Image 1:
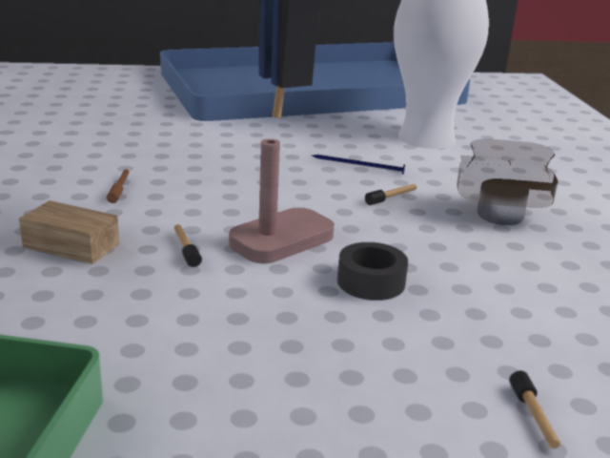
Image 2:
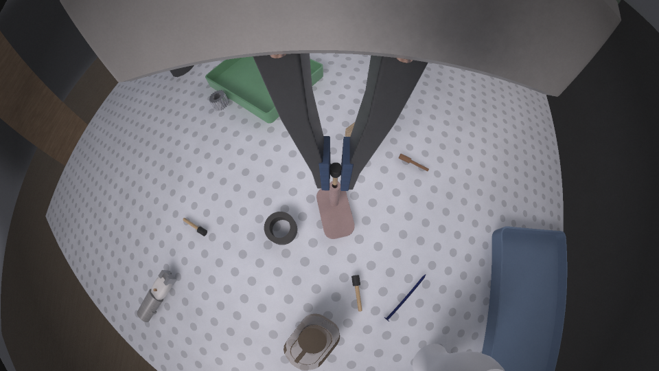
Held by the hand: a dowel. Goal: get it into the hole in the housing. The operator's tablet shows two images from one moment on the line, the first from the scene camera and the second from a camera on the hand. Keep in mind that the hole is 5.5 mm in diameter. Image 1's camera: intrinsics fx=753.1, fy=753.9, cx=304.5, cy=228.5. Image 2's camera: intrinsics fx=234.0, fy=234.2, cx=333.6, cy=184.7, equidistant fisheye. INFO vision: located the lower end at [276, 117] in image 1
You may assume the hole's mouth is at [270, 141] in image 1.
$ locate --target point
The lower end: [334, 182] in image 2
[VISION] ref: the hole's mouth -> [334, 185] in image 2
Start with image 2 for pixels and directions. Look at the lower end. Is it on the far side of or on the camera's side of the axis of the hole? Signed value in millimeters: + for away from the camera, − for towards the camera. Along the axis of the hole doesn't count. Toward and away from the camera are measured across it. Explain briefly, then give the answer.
Image 2: lower end at [334, 182], hole at [334, 185]
Image 1: lower end at [276, 117], hole at [270, 141]
Let g be the gap along the axis, d the offset away from image 2's camera, and s the offset to the right in image 2
s ≈ -0.1 mm
In image 2 it looks 2.1 mm out along the axis: 0.36 g + 0.93 d = 2.1
In image 1 it looks 12.8 mm out along the axis: 0.94 g - 0.14 d + 0.31 s = 12.8
Solving: g = 13.2 mm, d = -2.9 mm
=> -2.9
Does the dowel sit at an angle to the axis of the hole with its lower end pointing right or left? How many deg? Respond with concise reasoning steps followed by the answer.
Lower end at [334, 182]
30 mm back along its center line: [335, 172]
If it were straight, that would be at [335, 167]
The difference has a component of 0.2 px right
At about 1.35 px/mm, that's 0.2 / 1.35 = 0.1 mm
Its upper end leans asin(0.1 / 30) = 0° that way
=> 0°
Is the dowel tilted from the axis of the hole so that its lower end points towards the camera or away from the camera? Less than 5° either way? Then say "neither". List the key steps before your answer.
If it were straight, the dowel would be seen about 22° from end-on
It's seen about 15° from end-on
Its upper end leans 22 - 15 = 7° towards the camera, so its lower end points away from the camera
=> Away
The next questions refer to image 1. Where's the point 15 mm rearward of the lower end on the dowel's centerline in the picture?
[280, 88]
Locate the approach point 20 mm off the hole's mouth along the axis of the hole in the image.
[271, 105]
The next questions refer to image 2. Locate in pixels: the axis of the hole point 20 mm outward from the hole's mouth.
[335, 176]
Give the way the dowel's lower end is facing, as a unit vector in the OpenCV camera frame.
[-0.01, 0.25, 0.97]
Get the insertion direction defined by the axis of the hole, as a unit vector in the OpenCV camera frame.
[-0.01, 0.36, 0.93]
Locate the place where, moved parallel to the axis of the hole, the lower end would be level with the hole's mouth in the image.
[334, 188]
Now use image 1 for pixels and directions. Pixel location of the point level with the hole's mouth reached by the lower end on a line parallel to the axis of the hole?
[275, 141]
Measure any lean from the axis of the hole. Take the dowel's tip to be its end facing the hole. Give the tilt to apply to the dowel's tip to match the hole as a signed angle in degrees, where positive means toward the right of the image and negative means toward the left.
+6°
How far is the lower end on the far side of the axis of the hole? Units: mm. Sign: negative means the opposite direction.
1.1
